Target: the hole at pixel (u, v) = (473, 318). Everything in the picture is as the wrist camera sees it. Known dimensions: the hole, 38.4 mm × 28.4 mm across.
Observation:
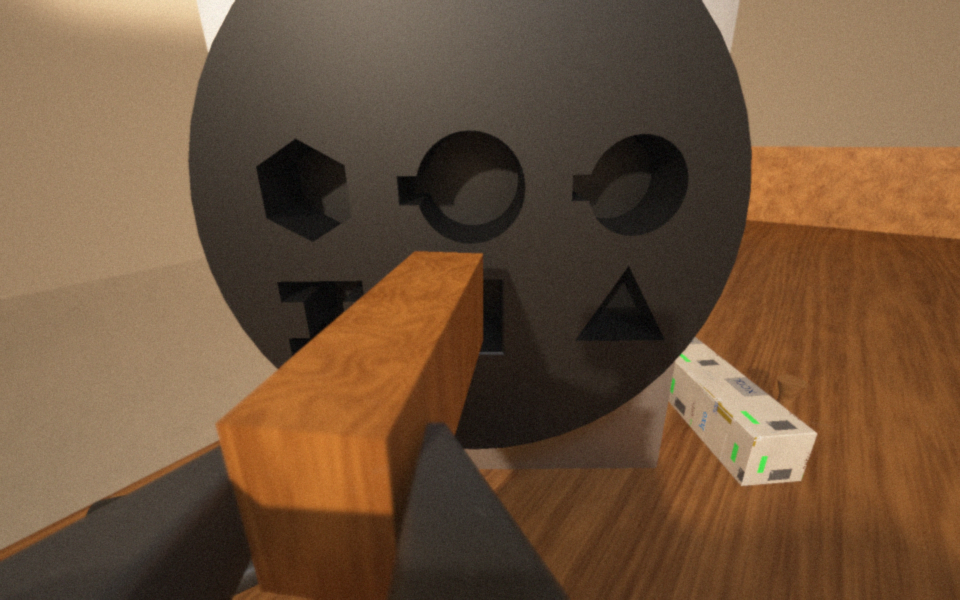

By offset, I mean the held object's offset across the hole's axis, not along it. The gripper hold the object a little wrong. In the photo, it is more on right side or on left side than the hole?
Left side
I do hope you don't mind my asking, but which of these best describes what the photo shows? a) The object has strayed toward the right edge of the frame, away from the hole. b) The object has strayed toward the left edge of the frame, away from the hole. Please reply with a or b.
b
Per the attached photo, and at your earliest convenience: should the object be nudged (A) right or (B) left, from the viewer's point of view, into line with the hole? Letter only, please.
A
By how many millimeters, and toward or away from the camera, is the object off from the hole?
23.4 mm toward the camera.
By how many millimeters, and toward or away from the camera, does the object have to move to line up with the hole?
23.4 mm away from the camera.
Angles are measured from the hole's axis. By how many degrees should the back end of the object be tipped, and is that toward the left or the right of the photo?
7°, toward the right.
